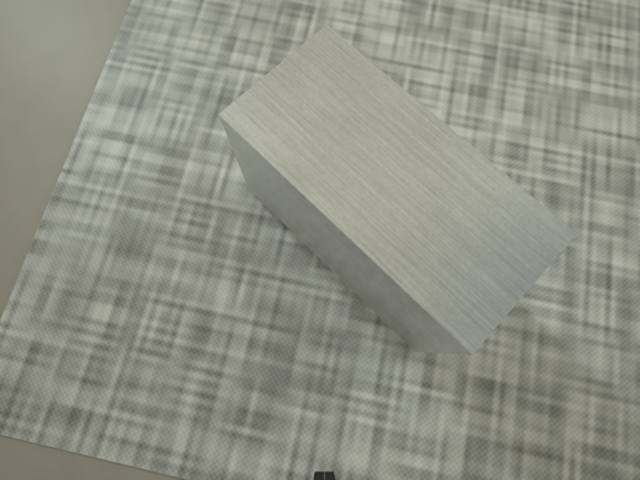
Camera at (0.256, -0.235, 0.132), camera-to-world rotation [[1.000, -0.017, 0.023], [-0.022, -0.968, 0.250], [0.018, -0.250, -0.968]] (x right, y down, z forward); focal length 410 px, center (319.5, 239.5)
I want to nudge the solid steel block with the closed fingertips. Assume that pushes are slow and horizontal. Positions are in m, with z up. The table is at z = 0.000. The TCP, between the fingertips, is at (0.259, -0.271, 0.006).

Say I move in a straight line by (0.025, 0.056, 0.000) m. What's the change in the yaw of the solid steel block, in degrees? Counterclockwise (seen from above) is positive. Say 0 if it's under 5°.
18
